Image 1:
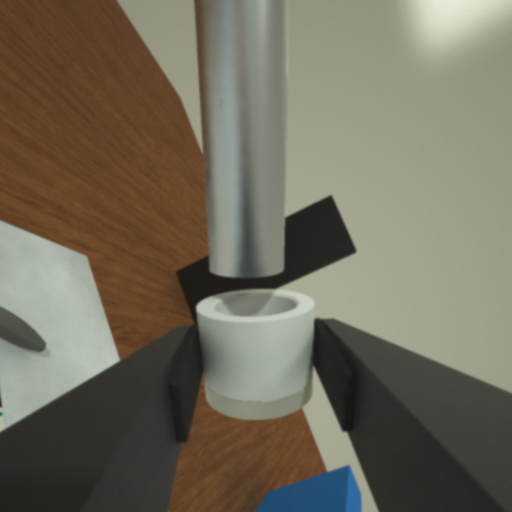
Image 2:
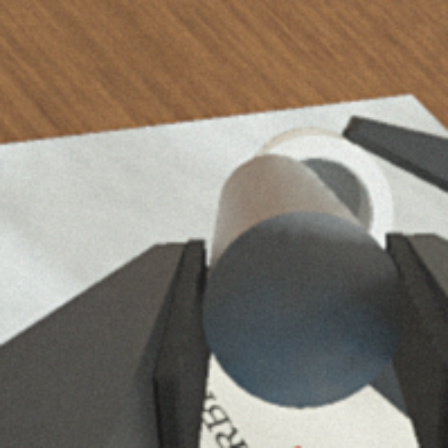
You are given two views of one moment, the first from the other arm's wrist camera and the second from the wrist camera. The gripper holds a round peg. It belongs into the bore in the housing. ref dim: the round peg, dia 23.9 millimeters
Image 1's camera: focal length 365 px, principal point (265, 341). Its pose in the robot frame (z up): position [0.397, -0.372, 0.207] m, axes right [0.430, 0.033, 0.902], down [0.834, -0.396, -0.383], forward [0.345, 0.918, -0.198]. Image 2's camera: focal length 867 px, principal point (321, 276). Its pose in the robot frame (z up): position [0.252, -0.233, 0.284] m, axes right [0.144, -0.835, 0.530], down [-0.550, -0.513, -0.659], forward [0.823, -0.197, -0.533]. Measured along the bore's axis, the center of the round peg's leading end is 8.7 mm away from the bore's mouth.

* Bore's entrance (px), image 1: (255, 303)
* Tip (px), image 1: (246, 269)
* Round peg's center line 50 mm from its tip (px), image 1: (243, 85)
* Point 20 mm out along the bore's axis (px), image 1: (252, 236)
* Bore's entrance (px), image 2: (315, 214)
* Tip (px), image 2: (273, 209)
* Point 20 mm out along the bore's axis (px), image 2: (320, 230)
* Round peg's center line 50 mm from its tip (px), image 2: (285, 250)
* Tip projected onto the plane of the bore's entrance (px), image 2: (272, 203)
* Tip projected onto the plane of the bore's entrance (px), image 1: (248, 295)
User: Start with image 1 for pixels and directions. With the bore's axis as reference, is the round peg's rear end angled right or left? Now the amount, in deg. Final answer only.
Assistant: Right, 2 degrees
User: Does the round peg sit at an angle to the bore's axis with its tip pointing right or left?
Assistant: Left
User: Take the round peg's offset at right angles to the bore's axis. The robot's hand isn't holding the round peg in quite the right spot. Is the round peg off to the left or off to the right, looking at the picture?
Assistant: It's off to the left.
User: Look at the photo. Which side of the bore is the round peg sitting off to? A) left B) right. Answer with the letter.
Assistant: A
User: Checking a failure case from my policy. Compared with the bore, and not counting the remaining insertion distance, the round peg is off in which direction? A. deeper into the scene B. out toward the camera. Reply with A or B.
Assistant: A
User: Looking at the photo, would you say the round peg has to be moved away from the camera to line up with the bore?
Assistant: No
